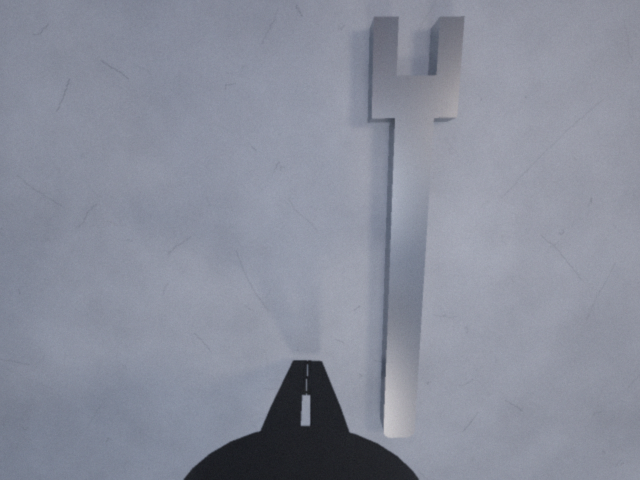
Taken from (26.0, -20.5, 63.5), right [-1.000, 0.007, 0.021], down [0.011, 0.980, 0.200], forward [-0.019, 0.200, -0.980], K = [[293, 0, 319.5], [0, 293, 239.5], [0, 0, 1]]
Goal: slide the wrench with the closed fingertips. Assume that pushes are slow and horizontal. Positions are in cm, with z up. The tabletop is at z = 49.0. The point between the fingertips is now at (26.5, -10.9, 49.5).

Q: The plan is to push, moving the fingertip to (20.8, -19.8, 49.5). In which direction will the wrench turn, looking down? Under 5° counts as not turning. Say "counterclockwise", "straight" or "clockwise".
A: straight
